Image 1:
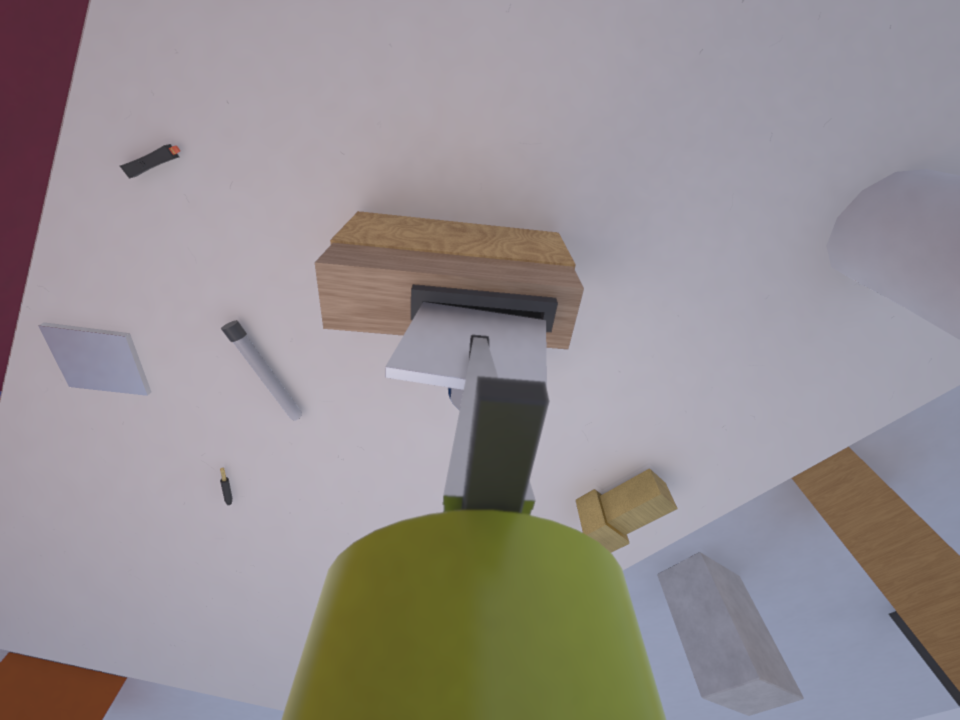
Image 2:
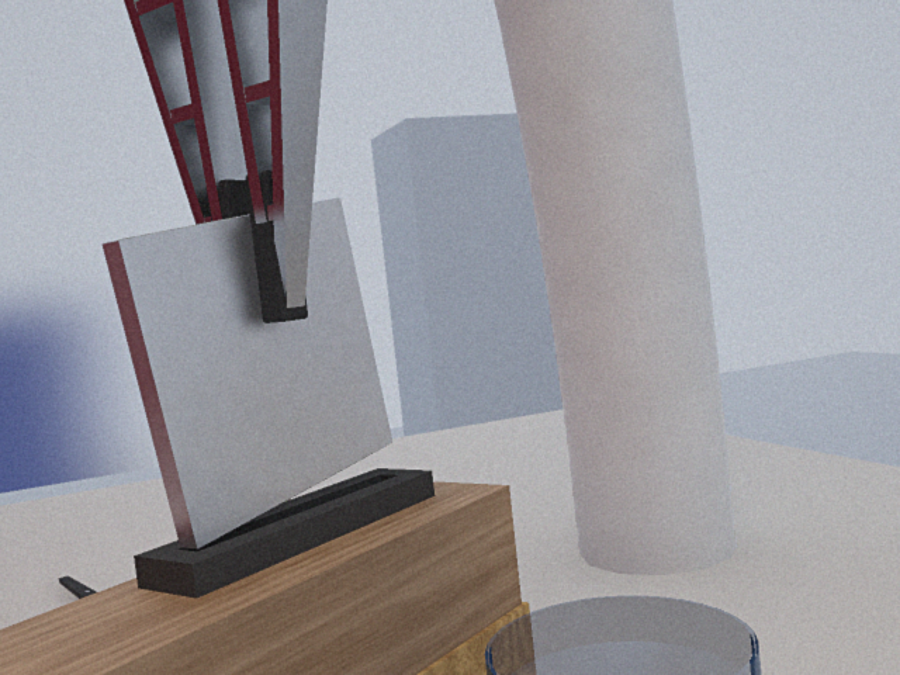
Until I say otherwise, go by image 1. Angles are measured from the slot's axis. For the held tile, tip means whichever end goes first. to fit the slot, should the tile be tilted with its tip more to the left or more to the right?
left
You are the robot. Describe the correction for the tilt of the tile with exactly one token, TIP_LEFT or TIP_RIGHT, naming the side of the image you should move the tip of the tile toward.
TIP_LEFT
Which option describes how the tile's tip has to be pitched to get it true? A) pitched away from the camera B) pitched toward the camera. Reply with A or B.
B
